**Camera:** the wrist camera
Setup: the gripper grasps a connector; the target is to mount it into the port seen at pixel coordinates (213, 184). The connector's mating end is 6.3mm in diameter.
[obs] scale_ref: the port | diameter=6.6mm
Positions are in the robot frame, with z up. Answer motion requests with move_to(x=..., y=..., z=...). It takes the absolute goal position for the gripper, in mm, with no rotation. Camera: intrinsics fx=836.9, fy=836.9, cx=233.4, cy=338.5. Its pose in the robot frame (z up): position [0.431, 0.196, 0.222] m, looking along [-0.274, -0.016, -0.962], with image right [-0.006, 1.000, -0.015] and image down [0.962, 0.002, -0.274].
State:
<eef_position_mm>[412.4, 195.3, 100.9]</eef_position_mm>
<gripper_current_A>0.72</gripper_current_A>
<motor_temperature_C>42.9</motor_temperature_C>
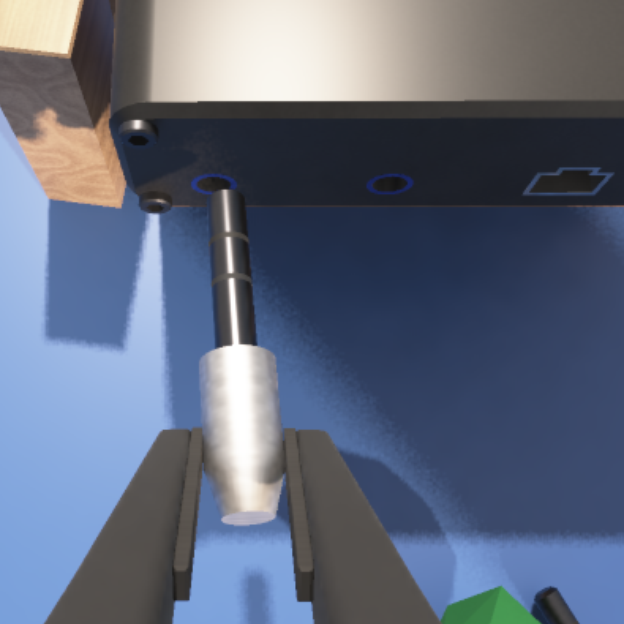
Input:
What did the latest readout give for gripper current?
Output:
0.72 A
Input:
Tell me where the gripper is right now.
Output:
[412.4, 195.3, 100.9]
